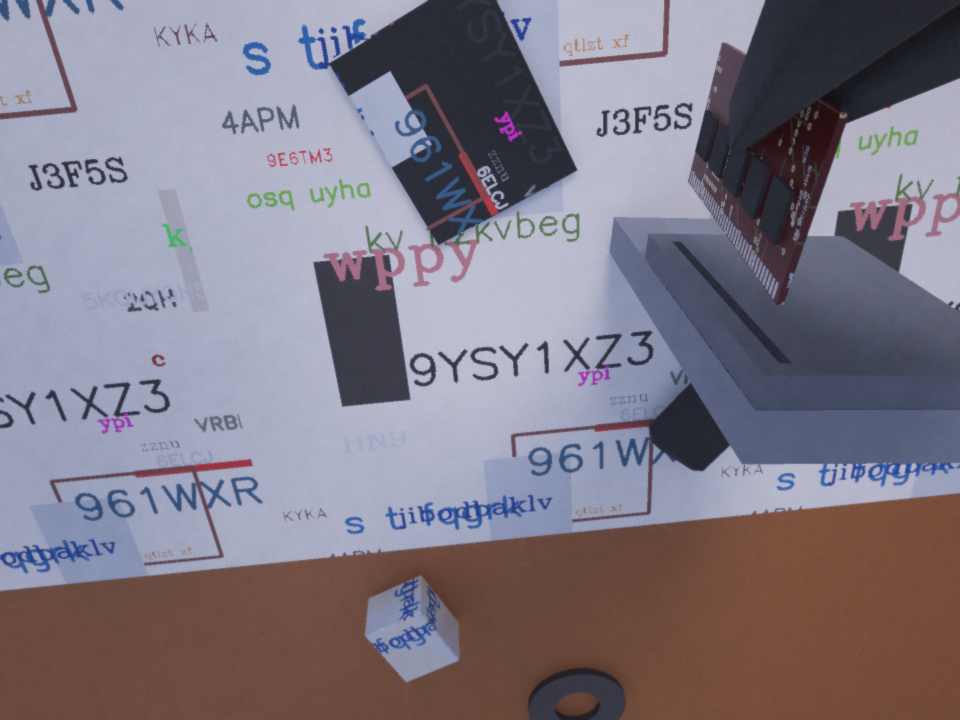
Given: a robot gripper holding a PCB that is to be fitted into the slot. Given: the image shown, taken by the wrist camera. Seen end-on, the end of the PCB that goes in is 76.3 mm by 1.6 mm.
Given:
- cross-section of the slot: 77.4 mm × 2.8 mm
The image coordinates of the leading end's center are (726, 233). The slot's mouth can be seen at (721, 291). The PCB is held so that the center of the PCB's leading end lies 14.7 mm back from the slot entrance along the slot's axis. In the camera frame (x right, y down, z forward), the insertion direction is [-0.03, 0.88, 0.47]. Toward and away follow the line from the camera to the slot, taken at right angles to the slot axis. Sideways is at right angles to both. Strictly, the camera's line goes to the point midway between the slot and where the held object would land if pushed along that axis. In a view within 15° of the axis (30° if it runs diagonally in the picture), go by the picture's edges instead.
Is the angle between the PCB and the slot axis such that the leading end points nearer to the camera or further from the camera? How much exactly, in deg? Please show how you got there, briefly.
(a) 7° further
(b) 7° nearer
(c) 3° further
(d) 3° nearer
If it were straight, the PCB would be seen about 74° from end-on
It's seen about 71° from end-on
Its tail end leans 74 - 71 = 3° nearer to the camera, so its leading end points further from the camera
Answer: c
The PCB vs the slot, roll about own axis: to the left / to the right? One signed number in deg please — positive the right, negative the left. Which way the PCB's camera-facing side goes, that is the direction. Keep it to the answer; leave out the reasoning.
-3
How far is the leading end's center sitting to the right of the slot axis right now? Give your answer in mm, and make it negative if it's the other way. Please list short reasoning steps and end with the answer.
Leading end at (726, 233), slot at (721, 291)
Gap along the axis ≈ 14.7 mm
Pushed straight in, it lands at (715, 288)
Its miss has a component of 5.5 px to the left
Scale that way ≈ 4.1 px/mm
Offset = 5.5 / 4.1 = 1.3 mm
Answer: -1.3
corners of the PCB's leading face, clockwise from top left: (689, 184), (694, 184), (780, 301), (772, 301)
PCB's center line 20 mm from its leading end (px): (749, 152)
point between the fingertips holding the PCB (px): (753, 127)
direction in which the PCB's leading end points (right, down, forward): [-0.09, 0.84, 0.53]
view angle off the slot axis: 69°
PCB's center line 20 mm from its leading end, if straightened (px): (743, 150)
